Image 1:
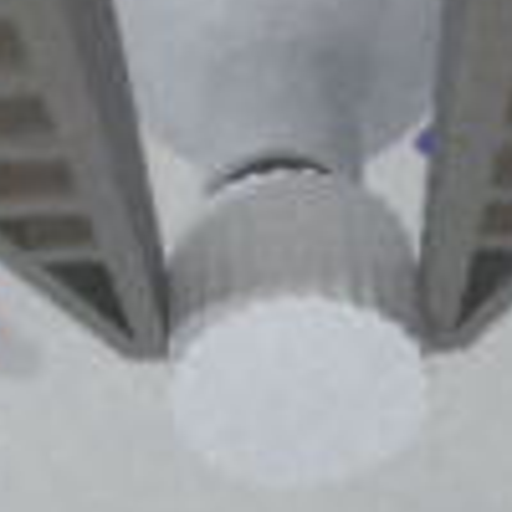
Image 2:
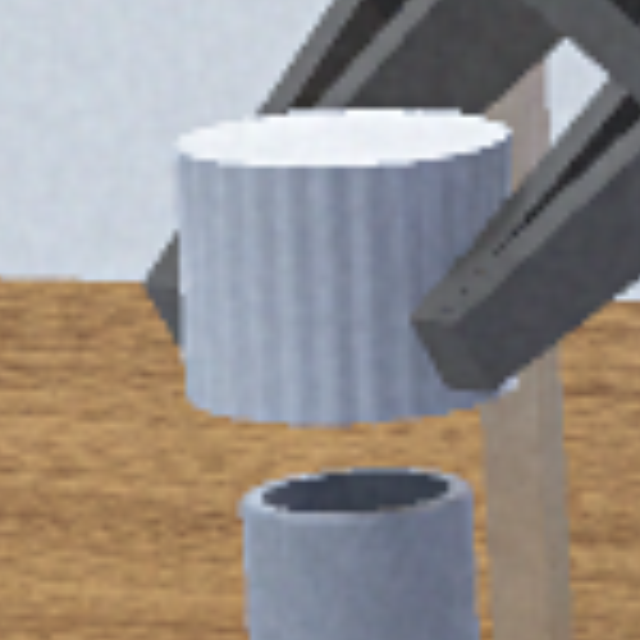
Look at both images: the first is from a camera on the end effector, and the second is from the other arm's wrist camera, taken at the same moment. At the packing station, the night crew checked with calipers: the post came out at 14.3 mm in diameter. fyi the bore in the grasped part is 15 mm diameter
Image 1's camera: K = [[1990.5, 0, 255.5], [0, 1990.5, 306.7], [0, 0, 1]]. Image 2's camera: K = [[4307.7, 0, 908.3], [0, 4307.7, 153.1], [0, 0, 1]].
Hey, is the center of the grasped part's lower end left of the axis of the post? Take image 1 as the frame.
no
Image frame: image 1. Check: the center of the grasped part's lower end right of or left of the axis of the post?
right
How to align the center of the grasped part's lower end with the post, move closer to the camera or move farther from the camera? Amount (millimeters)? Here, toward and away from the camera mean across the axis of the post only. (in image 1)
0 mm
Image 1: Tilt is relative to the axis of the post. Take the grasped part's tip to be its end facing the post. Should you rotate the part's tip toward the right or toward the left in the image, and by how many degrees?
Toward the right, 2°
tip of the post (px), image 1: (282, 211)
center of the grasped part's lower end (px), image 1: (291, 266)
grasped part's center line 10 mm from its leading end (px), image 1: (297, 347)
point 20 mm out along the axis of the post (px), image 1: (284, 368)
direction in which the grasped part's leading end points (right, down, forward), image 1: [-0.03, -0.66, 0.75]
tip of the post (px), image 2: (356, 491)
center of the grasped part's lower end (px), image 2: (353, 385)
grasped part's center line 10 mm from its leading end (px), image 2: (346, 227)
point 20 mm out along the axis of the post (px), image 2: (339, 174)
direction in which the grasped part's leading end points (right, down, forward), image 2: [0.02, 0.98, 0.18]
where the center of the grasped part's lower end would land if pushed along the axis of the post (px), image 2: (358, 494)
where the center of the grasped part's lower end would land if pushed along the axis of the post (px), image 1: (290, 215)
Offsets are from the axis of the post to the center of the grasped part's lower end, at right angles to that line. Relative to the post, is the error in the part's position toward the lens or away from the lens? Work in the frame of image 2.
Toward the lens
